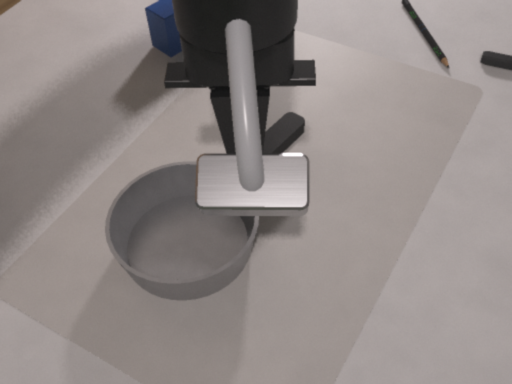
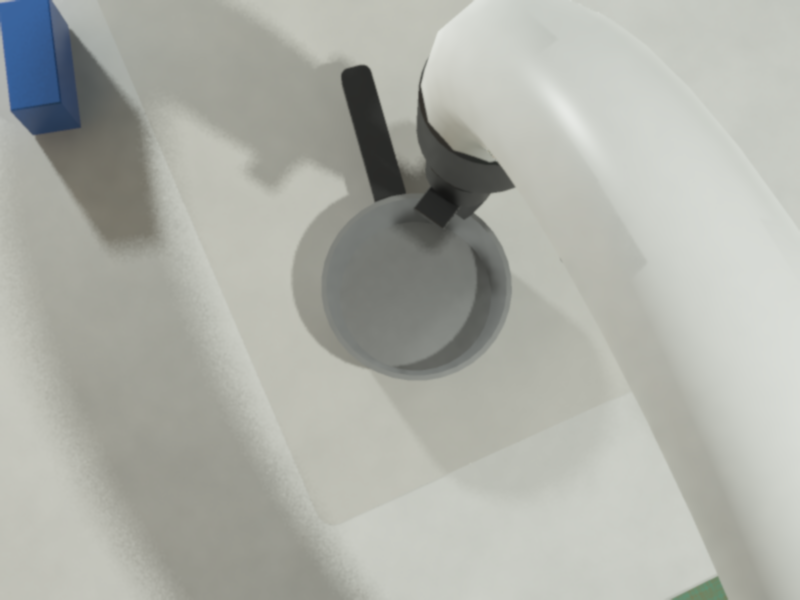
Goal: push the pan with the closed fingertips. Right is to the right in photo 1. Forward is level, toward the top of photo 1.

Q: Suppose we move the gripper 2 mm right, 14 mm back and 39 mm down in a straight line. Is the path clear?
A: No
